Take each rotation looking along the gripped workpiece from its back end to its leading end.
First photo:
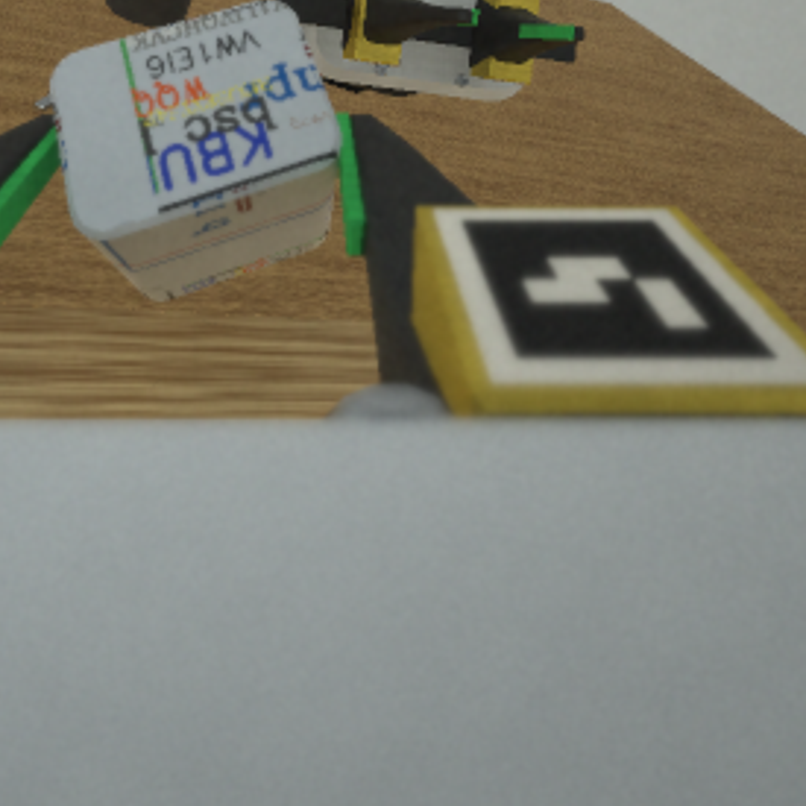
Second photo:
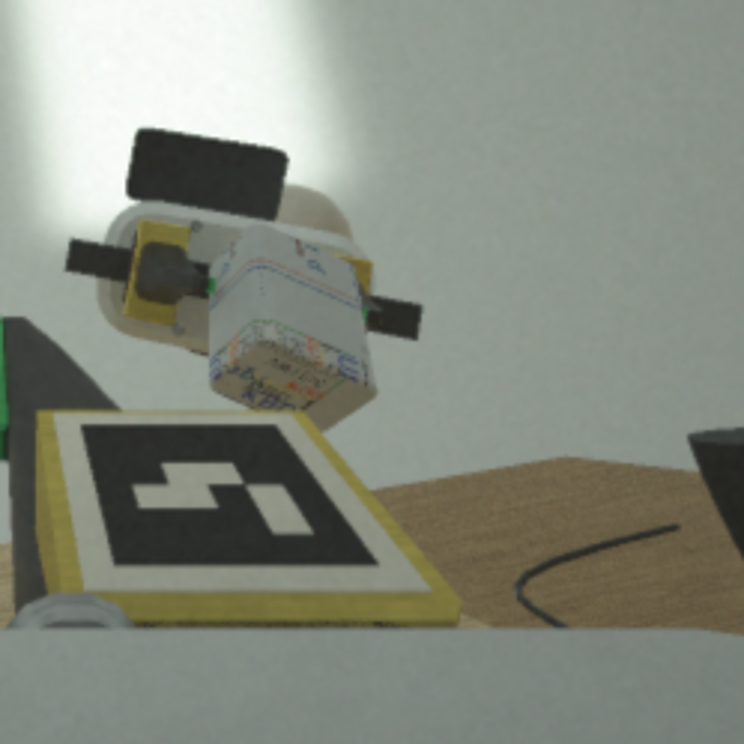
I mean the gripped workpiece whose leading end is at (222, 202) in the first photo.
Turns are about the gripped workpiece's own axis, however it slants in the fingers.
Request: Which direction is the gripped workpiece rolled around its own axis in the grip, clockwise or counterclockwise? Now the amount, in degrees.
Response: counterclockwise, 19°
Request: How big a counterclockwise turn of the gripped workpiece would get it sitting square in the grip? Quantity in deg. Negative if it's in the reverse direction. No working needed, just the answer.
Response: -19
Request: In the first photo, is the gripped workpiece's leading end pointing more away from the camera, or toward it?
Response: away
